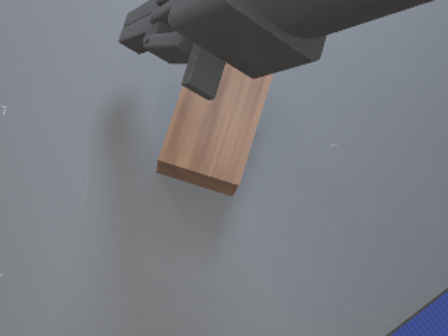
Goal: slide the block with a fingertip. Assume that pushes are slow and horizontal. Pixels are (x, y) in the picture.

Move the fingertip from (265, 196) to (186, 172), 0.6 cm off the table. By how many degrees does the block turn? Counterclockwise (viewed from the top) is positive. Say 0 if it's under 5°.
-37
